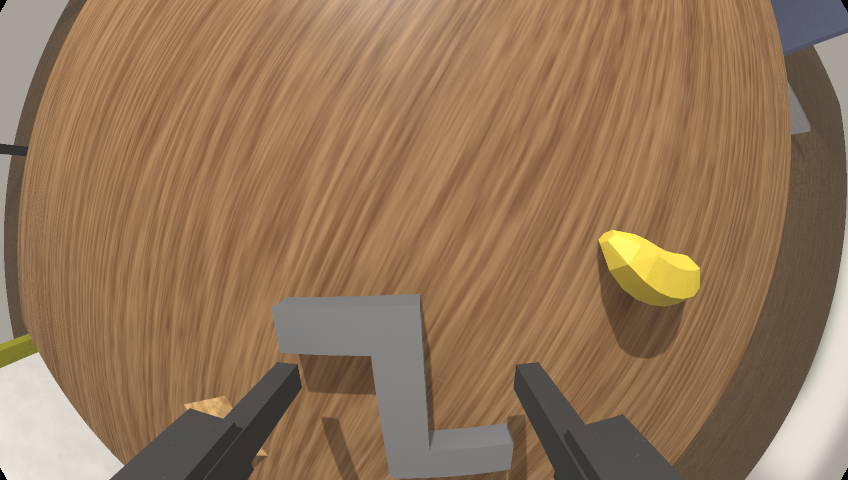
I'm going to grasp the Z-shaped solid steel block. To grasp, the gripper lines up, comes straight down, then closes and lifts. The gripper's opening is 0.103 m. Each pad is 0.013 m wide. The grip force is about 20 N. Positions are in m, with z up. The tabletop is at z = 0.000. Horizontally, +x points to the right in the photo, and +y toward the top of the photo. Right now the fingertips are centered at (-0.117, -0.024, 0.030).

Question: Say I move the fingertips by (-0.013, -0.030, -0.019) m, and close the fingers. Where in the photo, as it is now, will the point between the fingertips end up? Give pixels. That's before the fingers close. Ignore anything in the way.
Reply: (385, 407)

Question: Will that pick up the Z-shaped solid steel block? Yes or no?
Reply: Yes

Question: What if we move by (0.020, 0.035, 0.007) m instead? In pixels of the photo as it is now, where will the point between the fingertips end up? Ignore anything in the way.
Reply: (450, 317)
